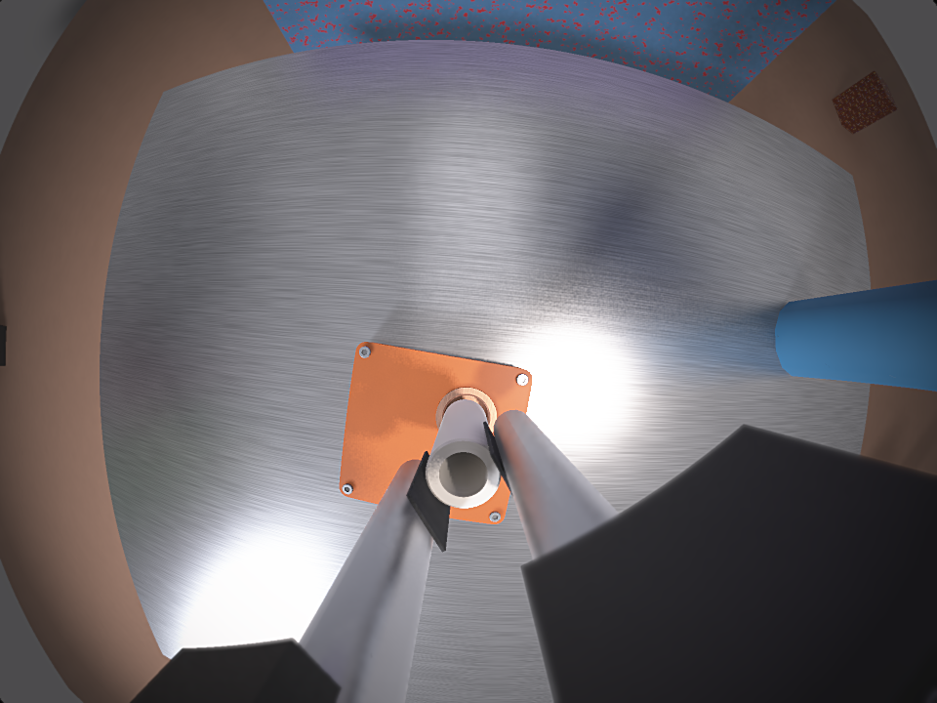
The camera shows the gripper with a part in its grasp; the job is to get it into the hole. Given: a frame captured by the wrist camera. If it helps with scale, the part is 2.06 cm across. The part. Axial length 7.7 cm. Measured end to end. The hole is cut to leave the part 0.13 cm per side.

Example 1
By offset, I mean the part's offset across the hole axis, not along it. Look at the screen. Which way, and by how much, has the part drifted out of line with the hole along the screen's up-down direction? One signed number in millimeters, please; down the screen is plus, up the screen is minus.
-1.1 mm
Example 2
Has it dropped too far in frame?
No
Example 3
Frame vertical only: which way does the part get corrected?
Toward the bottom
